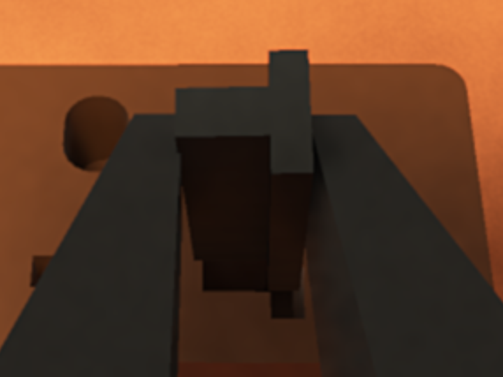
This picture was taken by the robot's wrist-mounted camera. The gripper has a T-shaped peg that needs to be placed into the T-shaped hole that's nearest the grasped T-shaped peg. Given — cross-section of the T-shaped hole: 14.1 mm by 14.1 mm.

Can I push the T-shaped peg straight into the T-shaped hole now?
No. Tilt the T-shaped peg's tail end 8° further from the camera, pivoting on its bottom. Move the T-shaped peg 1.2 mm to the right and 2.1 mm further from the camera. Then push it straight in.
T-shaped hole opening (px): (252, 272)
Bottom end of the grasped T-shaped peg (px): (245, 240)
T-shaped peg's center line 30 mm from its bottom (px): (243, 146)
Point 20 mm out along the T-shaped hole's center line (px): (258, 202)
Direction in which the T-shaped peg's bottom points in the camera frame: [0.07, 0.38, 0.92]
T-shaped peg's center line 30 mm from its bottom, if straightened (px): (255, 111)
